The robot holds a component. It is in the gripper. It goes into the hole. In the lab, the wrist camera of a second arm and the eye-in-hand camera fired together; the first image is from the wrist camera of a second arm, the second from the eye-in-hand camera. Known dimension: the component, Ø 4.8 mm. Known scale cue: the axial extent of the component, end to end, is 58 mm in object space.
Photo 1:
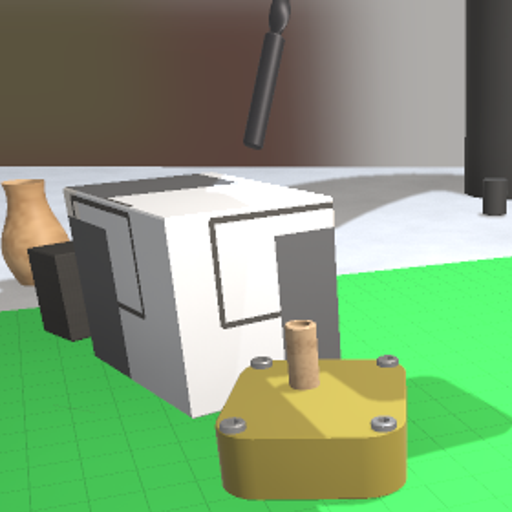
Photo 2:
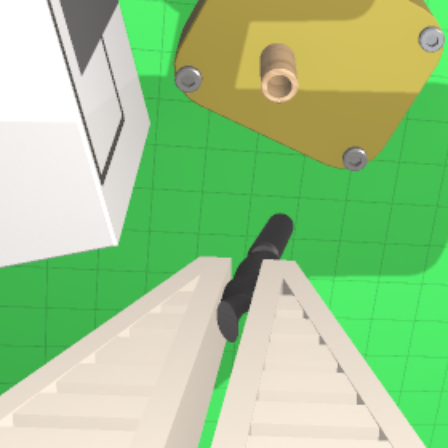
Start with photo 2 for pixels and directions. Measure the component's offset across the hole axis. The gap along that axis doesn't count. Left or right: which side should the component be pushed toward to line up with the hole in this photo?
right
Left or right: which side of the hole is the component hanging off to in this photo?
left
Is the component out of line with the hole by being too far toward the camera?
No
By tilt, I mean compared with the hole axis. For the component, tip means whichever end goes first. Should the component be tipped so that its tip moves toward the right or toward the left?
Its tip should move toward the left.
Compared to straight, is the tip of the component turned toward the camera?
No
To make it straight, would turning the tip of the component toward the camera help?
Yes
